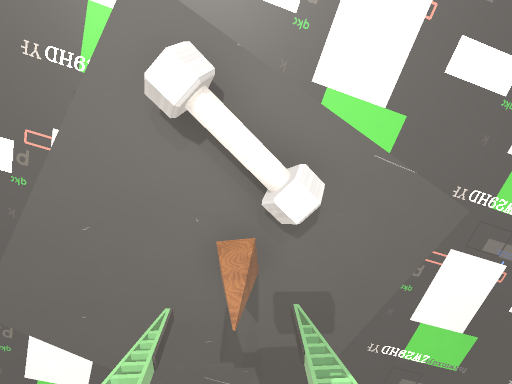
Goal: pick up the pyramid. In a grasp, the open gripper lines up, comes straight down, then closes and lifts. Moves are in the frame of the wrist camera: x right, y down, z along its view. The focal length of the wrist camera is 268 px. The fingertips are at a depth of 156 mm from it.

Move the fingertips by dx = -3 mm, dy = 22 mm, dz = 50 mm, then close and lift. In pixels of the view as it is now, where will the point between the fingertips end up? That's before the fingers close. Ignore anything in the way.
[233, 311]

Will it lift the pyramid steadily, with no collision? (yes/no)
yes
